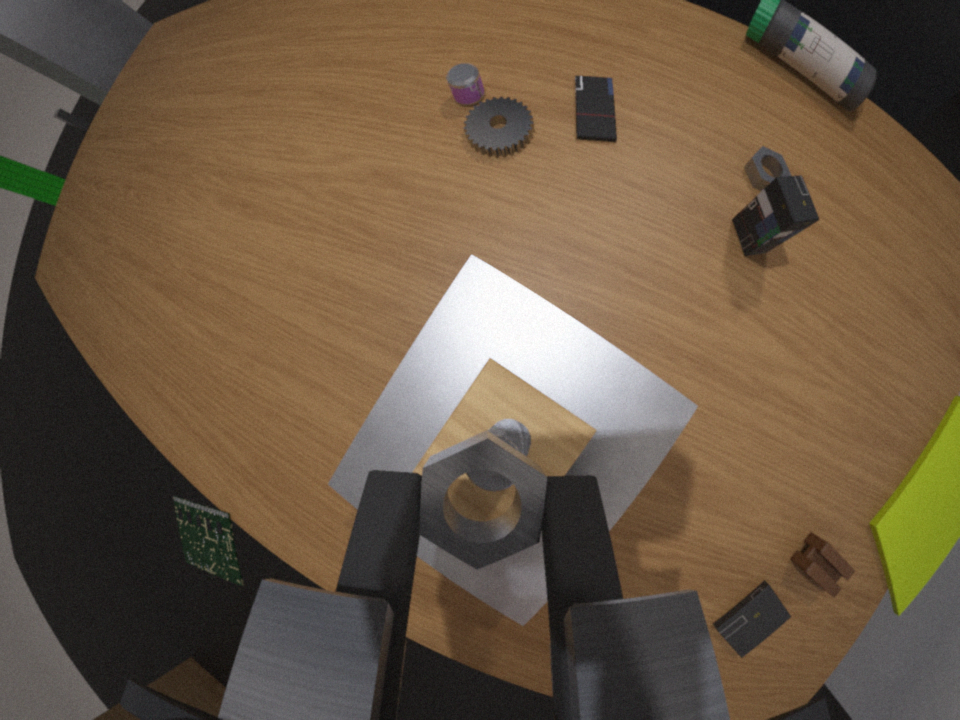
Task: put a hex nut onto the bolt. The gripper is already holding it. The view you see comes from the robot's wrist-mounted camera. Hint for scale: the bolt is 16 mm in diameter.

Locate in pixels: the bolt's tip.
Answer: (492, 464)
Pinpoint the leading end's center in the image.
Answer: (481, 490)
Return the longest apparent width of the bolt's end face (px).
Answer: 55 px
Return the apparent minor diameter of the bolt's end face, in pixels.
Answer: 52 px
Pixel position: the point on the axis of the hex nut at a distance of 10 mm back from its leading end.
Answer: (482, 502)
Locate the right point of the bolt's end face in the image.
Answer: (520, 465)
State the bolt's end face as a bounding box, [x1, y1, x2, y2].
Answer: [465, 437, 520, 490]
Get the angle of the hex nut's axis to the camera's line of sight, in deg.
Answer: 16°
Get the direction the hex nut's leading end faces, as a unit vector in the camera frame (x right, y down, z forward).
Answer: [0.00, 0.05, 1.00]
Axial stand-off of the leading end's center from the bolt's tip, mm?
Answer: 10 mm
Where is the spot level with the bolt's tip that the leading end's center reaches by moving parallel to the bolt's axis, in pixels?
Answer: (488, 479)
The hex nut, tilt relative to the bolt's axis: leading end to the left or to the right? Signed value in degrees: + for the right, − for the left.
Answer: -11
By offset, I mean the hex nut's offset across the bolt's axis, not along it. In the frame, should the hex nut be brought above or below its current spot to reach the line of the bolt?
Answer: Above
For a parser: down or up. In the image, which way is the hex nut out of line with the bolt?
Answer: down
